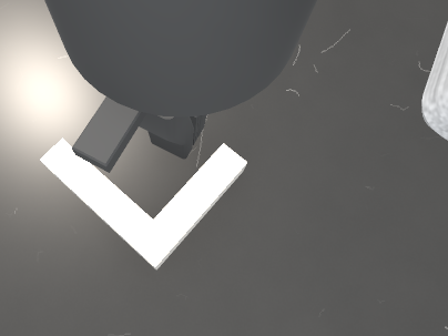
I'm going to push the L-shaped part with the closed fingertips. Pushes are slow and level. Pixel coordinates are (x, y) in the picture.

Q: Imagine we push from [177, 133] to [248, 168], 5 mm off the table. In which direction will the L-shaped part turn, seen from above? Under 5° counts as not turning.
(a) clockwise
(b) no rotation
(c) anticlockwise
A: a

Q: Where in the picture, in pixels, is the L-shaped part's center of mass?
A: [145, 199]
